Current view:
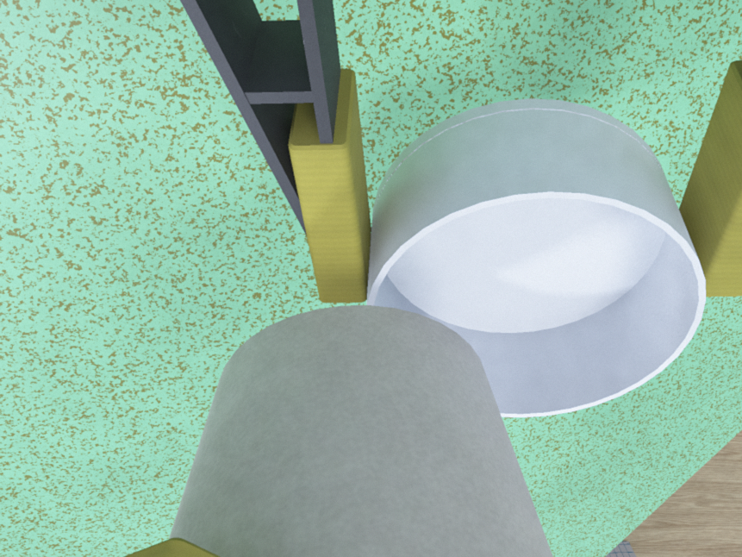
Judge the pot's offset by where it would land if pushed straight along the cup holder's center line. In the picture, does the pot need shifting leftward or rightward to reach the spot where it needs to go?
It needs shifting rightward.
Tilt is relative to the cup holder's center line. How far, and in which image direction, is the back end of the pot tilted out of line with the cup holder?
5° to the right
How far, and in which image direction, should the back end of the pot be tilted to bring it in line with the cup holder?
5° to the left
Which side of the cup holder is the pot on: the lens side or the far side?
the far side
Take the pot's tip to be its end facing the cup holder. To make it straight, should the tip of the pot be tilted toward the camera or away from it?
The tip should be tilted 2° toward the camera.
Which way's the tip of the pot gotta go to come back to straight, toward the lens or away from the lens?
Toward
